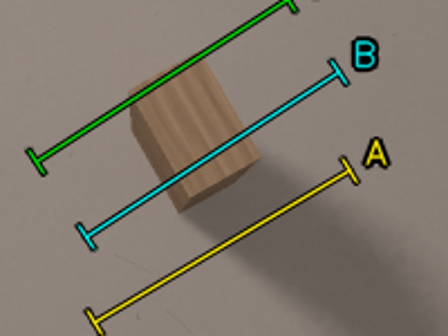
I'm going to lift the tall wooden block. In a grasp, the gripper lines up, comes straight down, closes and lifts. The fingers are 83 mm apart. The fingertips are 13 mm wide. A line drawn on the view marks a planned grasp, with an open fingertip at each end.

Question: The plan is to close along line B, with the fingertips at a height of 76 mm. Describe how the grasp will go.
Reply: It's held firmly, and lifts cleanly.
